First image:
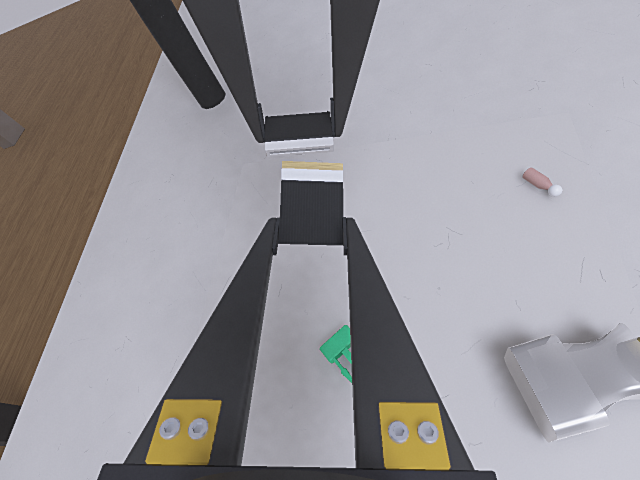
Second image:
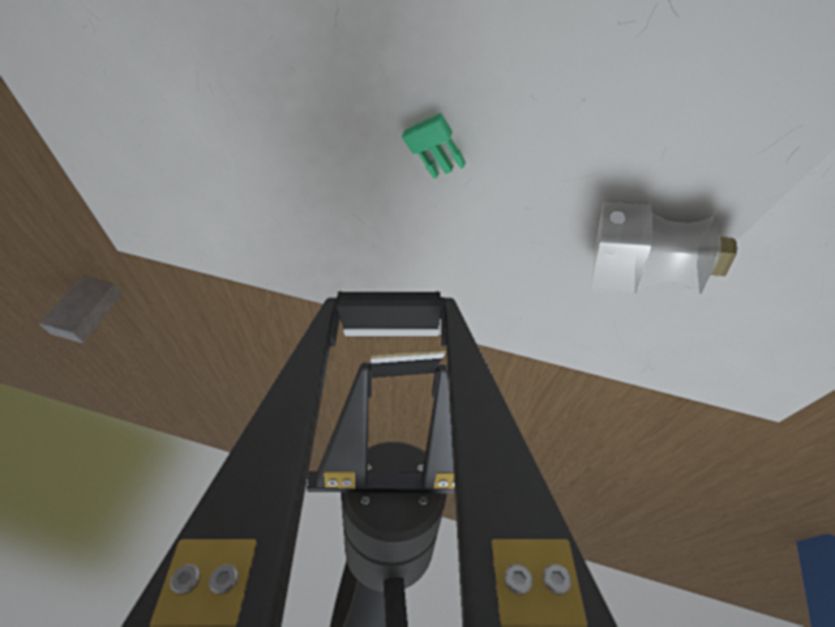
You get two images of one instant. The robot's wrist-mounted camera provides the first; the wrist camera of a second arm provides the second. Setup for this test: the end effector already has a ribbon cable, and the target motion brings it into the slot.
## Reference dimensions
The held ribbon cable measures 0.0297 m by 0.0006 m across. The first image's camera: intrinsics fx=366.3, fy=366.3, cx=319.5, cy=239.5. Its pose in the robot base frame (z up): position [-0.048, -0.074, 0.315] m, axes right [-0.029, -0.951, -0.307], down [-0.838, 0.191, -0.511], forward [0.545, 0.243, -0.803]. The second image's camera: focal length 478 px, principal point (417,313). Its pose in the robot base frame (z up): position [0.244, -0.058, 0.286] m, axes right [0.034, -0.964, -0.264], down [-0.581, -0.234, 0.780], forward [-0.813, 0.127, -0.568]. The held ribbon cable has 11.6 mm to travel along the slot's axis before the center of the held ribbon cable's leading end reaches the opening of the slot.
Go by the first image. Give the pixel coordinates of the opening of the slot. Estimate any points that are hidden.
(299,151)
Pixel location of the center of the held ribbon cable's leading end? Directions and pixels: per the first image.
(312,162)
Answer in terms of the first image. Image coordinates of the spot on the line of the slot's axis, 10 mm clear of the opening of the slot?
(300,166)
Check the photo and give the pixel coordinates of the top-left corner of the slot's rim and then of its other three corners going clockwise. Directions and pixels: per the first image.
(269,152), (329,147), (329,149), (270,154)
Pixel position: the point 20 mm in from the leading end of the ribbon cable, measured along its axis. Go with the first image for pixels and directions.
(312,200)
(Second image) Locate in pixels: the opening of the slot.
(391,328)
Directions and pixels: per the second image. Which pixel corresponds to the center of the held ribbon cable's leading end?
(408,353)
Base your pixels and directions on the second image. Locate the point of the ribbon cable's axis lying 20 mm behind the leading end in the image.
(405,364)
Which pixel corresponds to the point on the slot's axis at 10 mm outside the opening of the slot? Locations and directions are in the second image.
(393,340)
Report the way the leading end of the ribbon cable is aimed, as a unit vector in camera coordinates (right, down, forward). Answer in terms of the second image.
[0.08, -0.33, -0.94]
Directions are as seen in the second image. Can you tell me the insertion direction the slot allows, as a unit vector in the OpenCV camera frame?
[0.00, -0.48, -0.88]
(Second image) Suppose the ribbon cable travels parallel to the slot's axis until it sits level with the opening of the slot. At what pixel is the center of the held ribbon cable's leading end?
(408,340)
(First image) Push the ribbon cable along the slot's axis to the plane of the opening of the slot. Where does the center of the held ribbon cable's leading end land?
(311,143)
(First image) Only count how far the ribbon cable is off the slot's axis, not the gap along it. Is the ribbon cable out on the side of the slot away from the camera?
No
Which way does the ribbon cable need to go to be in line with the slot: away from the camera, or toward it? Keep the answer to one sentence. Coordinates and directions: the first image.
It needs to go away from the camera.
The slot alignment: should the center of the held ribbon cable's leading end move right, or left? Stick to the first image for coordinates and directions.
Left
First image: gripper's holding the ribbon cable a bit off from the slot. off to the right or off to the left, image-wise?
to the right
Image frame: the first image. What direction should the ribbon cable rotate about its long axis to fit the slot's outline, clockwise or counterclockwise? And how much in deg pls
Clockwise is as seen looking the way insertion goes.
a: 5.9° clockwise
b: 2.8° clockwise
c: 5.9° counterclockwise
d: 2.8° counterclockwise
c
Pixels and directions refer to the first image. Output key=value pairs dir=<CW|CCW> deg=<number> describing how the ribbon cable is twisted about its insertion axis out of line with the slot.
dir=CW deg=5.9
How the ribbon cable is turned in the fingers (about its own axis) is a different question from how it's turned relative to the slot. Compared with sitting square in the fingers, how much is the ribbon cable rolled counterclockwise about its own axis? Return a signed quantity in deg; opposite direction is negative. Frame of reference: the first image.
-5.9
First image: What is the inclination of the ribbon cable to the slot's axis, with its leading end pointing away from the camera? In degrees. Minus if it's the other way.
-9.3
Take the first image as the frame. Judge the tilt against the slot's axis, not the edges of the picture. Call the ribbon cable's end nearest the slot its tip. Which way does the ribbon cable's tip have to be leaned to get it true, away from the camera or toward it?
Away
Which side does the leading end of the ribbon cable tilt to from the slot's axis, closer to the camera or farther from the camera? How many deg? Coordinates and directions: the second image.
9.6° closer
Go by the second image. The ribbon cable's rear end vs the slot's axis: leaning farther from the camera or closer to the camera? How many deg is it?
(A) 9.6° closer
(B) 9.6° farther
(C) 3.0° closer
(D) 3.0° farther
B
